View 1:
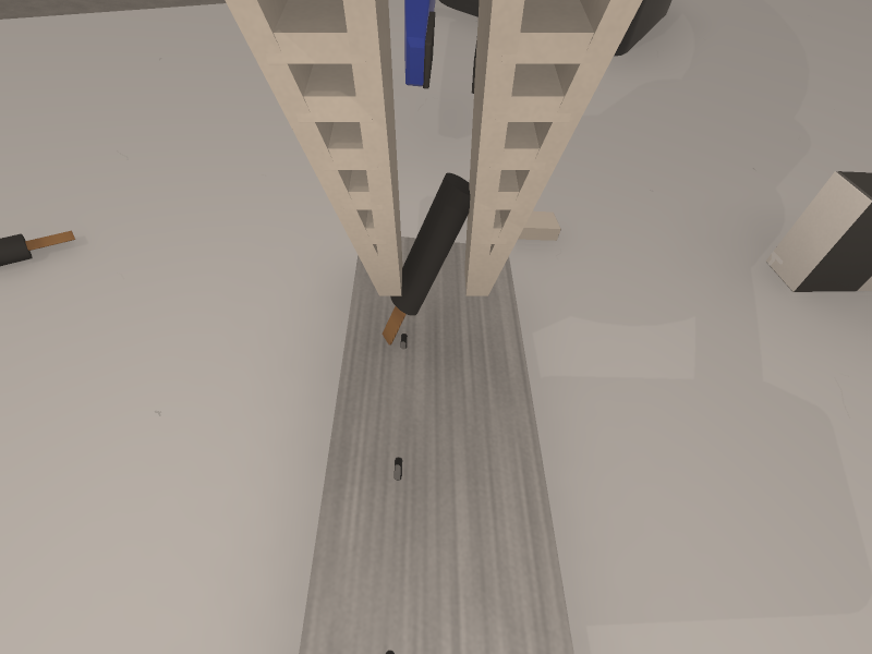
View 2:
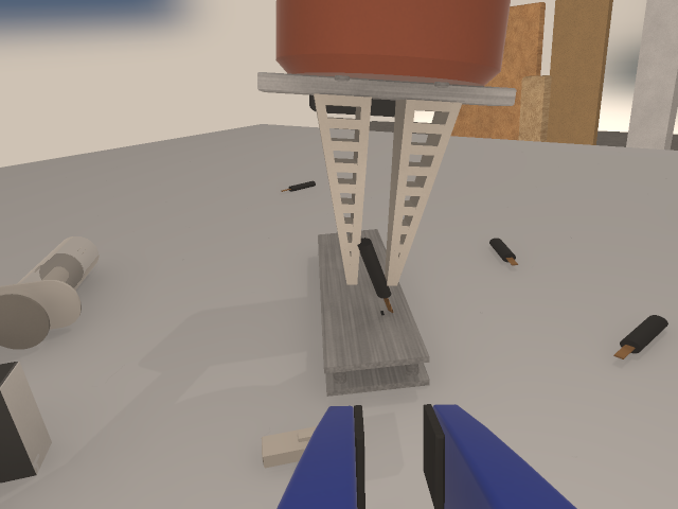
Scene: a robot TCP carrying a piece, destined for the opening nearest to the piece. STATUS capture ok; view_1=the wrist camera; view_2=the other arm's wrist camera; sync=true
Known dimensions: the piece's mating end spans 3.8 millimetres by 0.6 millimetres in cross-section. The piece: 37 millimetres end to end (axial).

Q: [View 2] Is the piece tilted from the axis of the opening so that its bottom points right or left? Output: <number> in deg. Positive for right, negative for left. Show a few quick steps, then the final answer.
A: Bottom at (390, 311)
30 mm back along its center line: (369, 256)
If it were straight, that would be at (387, 246)
The difference has a component of 18.8 px left
At about 2.48 px/mm, that's 18.8 / 2.48 = 7.6 mm
Its top leans asin(7.6 / 30) = 15° that way, so its bottom points right
=> 15
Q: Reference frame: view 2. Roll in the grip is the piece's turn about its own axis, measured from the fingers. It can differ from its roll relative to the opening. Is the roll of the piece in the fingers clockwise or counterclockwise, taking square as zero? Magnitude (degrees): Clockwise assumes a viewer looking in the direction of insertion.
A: 32° counterclockwise
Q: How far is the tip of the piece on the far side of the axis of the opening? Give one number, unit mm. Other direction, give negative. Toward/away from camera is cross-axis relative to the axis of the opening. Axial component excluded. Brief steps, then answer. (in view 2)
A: View 2: bottom at (390, 311), opening at (382, 313)
View 1: bottom at (386, 339), opening at (404, 341)
Let g be the gap along the axis, d the offset away from view 2's camera, and s the offset to the right in view 2
s ≈ 3.7 mm
In view 2 it looks 0.5 mm out along the axis: 0.88 g + 0.48 d = 0.5
In view 1 it looks -0.1 mm out along the axis: 0.66 g - 0.75 d + 0.03 s = -0.1
Solving: g = 0.3 mm, d = 0.5 mm
=> 0.5
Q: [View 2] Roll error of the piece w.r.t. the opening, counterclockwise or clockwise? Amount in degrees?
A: 29° counterclockwise
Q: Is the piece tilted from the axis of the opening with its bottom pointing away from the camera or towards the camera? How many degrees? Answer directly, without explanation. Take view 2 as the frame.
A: 12° away
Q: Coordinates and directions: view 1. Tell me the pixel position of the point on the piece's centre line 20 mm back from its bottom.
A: (423, 263)
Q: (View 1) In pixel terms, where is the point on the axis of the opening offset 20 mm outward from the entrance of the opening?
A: (414, 270)
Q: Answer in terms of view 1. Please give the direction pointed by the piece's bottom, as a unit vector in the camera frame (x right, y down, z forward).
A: [-0.40, 0.74, 0.54]
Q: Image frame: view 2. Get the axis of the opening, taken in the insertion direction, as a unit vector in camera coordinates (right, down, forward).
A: [0.08, 0.92, 0.39]
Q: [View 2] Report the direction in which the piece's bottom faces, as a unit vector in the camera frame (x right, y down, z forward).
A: [0.33, 0.78, 0.53]
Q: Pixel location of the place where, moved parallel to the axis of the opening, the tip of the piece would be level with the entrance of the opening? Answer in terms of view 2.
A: (390, 311)
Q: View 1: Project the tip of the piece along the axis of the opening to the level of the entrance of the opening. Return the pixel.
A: (386, 340)
